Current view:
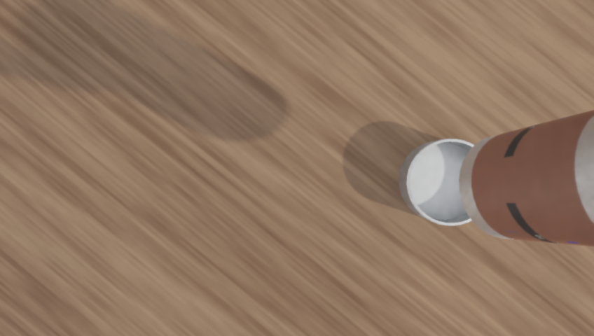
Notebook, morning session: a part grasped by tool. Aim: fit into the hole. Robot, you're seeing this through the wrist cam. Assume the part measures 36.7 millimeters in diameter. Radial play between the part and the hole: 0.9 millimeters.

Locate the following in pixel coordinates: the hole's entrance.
[451, 182]
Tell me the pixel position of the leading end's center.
[499, 186]
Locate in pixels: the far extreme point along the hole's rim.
[492, 186]
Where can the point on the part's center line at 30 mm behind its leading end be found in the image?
[579, 180]
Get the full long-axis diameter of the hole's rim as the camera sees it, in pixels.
83 px
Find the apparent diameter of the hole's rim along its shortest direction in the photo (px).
81 px
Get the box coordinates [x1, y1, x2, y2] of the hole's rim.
[410, 141, 492, 222]
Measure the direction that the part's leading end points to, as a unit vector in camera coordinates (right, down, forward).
[-0.25, 0.11, 0.96]
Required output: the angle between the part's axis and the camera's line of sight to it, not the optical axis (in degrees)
42.5°
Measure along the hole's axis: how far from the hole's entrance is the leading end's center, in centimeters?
4.1 cm
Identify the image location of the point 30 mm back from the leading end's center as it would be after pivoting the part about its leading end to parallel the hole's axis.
[552, 192]
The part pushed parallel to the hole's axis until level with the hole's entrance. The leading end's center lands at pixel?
[455, 182]
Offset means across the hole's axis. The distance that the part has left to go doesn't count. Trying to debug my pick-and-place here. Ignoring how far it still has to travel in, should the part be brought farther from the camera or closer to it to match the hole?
Closer
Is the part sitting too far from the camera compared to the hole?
Yes
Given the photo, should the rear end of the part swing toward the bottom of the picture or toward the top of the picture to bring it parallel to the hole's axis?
Down
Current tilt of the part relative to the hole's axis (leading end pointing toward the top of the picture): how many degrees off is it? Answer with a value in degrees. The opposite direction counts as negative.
-8.4
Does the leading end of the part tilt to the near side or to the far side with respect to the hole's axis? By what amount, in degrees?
Near side, 15.5°
